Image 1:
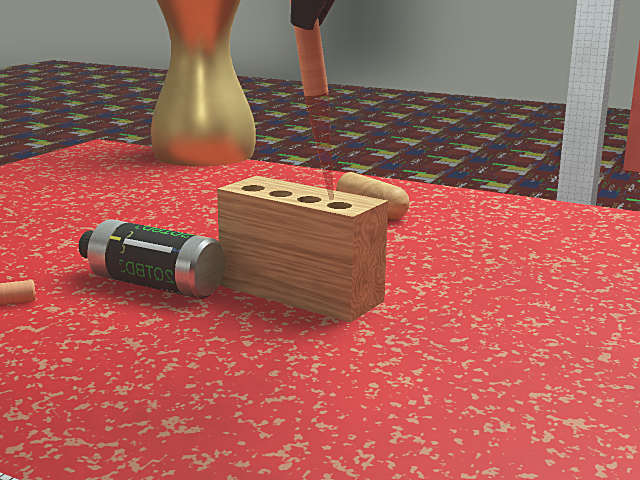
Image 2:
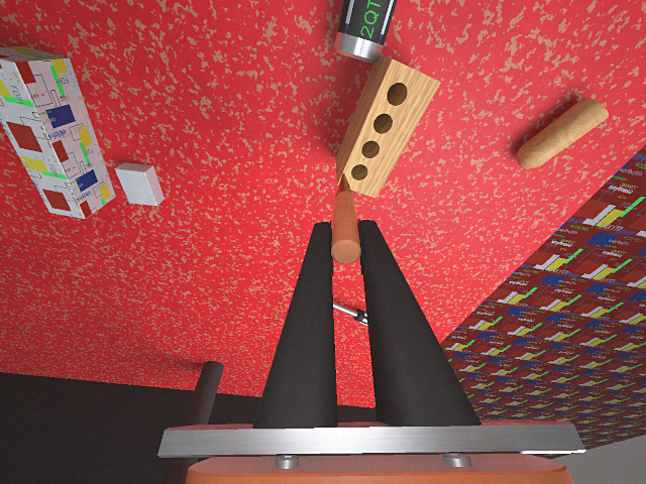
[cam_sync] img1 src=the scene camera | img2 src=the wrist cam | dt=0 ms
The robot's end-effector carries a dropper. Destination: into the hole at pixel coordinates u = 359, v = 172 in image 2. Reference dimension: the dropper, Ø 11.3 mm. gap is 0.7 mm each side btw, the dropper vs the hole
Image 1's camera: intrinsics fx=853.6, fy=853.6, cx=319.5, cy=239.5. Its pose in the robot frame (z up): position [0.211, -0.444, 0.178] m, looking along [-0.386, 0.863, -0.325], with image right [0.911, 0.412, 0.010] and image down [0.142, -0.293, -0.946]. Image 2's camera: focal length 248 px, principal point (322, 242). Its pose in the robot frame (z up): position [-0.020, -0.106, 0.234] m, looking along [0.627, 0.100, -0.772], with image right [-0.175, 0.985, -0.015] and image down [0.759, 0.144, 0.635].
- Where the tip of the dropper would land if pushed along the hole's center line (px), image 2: (343, 171)
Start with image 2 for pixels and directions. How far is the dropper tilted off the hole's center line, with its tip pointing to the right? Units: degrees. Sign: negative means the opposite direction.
1
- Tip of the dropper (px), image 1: (331, 199)
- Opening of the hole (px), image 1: (339, 205)
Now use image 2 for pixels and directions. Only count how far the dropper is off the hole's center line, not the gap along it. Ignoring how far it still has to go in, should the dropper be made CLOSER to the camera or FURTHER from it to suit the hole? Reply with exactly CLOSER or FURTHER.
FURTHER
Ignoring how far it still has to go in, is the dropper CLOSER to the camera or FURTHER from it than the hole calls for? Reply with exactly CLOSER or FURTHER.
CLOSER
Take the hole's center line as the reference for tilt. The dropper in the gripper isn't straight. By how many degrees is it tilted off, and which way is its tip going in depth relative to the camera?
9°, tip away from the camera
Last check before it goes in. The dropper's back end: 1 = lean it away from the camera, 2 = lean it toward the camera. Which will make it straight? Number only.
1
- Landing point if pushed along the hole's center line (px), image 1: (331, 212)
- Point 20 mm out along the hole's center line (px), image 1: (340, 166)
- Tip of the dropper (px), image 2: (343, 174)
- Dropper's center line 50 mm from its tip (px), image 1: (316, 97)
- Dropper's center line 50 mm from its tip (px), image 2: (344, 200)
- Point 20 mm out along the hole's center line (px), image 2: (362, 184)
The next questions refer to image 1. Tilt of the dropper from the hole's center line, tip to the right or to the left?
Right
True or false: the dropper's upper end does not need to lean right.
false
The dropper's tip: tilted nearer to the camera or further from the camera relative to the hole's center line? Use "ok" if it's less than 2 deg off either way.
ok
